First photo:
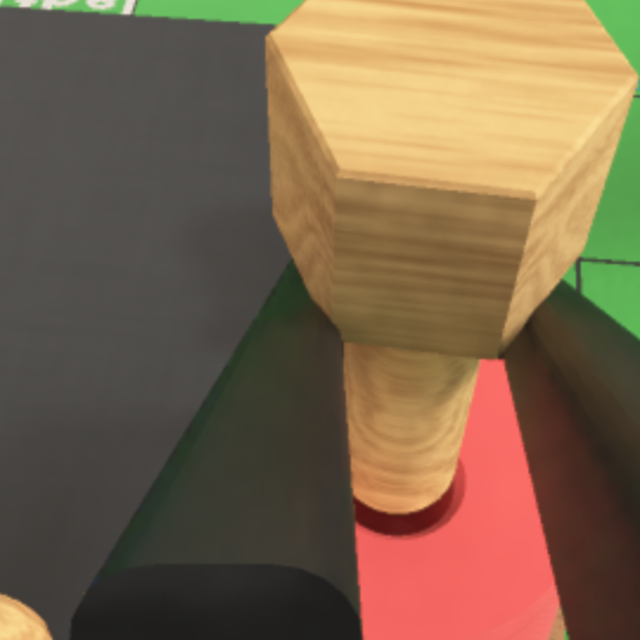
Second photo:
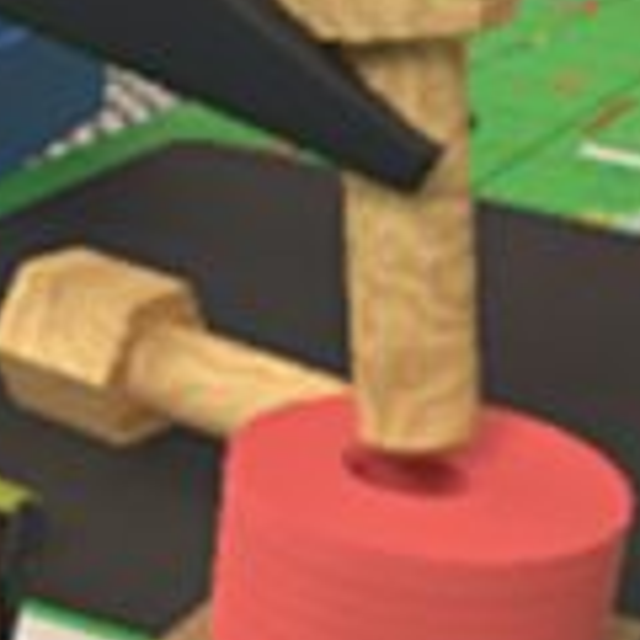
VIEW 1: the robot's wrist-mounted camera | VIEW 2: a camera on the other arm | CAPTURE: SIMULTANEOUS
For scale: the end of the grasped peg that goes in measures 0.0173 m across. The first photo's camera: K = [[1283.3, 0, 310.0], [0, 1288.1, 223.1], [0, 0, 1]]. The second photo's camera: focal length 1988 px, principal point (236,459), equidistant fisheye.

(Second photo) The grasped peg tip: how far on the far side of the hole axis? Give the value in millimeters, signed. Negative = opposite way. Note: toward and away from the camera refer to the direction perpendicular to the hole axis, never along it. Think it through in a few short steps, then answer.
The second photo: tip at (417,441), hole at (413,467)
The first photo: tip at (395,461), hole at (394,476)
Let g be the gap along the axis, d the offset away from the second photo's camera, and s the offset to the right in the second photo
s ≈ 0.1 mm
In the second photo it looks 3.7 mm out along the axis: 0.92 g + 0.39 d = 3.7
In the first photo it looks -0.1 mm across the axis (right is positive): -0.95 d - 0.32 s = -0.1
Solving: g = 4.0 mm, d = 0.1 mm
Final answer: 0.1
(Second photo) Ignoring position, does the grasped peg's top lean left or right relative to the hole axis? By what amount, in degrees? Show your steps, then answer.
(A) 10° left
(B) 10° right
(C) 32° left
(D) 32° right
Tip at (417,441)
50 mm back along its center line: (404,93)
If it were straight, that would be at (465,100)
The difference has a component of 62.2 px left
At about 7.4 px/mm, that's 62.2 / 7.4 = 8.4 mm
Its top leans asin(8.4 / 50) = 10° that way, so its tip points right
Final answer: A
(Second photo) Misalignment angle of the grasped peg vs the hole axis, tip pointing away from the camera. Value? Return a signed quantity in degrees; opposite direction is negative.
-3
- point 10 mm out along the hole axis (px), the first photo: (399,437)
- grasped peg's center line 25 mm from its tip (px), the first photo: (406,382)
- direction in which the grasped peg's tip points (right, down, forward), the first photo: [0.00, 0.56, 0.83]
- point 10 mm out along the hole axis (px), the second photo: (422,402)
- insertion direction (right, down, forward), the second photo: [-0.10, 0.91, 0.40]
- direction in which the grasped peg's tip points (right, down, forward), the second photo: [0.06, 0.94, 0.33]
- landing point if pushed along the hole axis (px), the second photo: (414,466)
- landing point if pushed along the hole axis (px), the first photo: (393,476)
